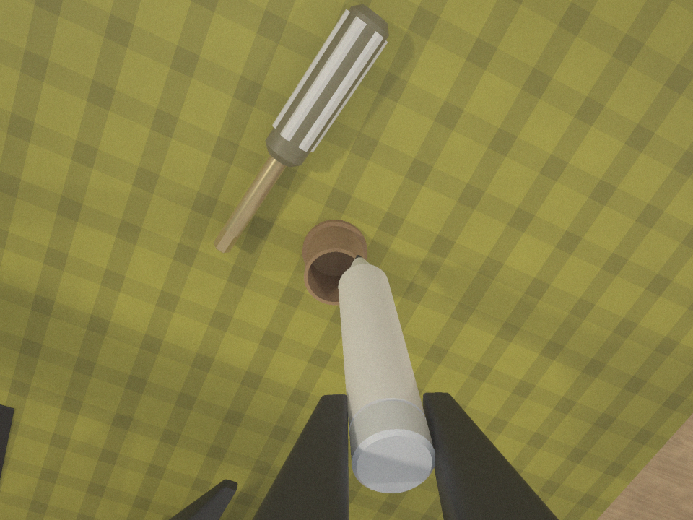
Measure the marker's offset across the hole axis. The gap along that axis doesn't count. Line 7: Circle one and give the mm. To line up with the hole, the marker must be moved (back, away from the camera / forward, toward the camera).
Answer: Back, away from the camera, 9 mm
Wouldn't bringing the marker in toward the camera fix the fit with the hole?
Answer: No
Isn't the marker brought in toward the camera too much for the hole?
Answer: Yes
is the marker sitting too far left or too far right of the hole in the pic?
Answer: too far right
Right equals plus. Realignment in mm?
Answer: -10 mm
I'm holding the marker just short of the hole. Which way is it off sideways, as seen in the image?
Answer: Right.
